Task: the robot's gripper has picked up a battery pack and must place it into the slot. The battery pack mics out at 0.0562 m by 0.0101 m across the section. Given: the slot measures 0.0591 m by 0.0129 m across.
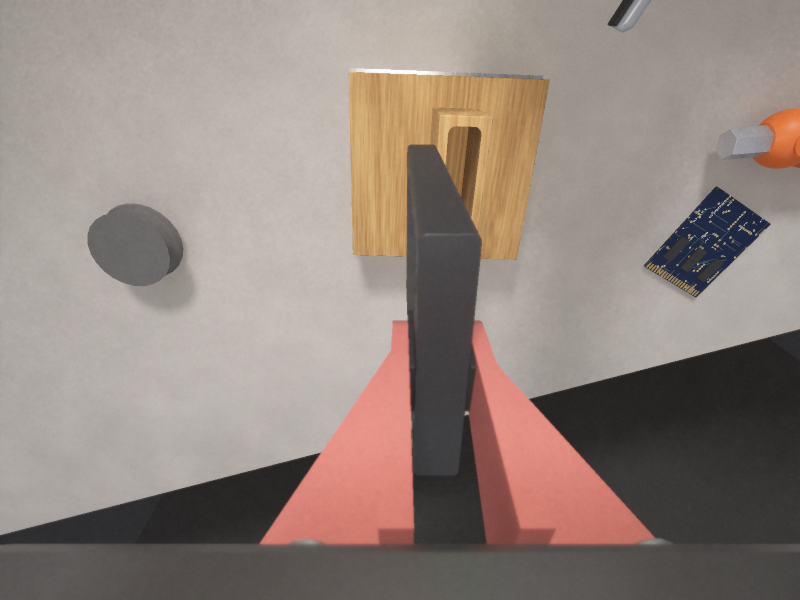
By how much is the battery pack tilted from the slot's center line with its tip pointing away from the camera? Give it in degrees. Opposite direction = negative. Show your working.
If it were straight, the battery pack would be seen about 19° from end-on
It's seen about 19° from end-on
Its back end leans 19 - 19 = 0°
=> 0

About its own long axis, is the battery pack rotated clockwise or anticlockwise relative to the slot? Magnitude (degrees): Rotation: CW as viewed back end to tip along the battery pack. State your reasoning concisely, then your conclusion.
Across its tip, its midline runs from [406, 223] to [433, 223]
Matched to the slot, that would run from [406, 223] to [433, 224]
So it's rolled about 2° anticlockwise
=> anticlockwise, 2 deg

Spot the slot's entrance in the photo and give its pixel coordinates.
[457, 203]

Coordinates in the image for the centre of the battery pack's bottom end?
[420, 223]

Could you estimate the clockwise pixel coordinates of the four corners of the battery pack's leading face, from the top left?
[407, 144], [436, 144], [430, 290], [406, 290]

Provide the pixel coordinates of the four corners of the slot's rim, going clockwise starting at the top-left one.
[448, 125], [482, 127], [465, 268], [436, 267]

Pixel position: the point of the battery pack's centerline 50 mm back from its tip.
[428, 284]

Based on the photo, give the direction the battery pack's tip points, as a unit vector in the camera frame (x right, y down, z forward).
[0.00, -0.49, 0.87]

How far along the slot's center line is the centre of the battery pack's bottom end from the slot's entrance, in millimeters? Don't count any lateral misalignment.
20.6 mm

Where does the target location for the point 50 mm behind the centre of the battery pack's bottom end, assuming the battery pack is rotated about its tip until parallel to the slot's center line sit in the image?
[428, 284]

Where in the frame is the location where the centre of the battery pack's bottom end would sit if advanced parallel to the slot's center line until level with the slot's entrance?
[417, 207]

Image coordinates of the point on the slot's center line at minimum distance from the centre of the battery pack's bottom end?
[464, 218]
